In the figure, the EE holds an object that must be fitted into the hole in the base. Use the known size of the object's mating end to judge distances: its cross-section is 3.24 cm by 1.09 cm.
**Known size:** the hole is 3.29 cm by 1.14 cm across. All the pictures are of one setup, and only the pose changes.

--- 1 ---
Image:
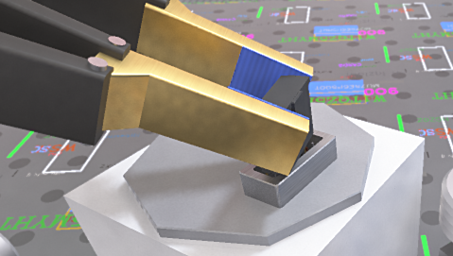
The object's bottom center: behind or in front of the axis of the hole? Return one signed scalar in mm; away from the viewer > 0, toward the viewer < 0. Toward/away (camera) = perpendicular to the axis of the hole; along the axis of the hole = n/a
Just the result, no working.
-0.1

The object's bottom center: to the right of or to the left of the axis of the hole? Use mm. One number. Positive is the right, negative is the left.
0.1

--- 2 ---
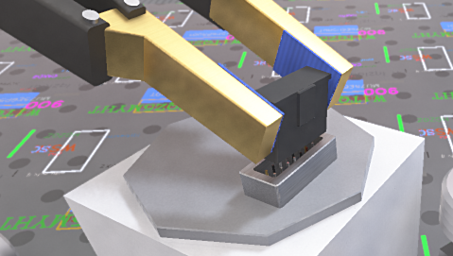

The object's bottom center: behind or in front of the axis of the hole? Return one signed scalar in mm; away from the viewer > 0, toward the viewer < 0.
-1.8

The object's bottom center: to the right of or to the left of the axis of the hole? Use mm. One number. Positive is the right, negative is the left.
1.9

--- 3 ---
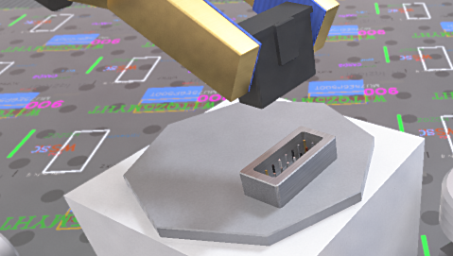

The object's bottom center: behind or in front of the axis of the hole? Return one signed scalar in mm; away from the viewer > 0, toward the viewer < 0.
0.0

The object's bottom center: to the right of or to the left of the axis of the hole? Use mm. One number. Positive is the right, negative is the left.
0.0
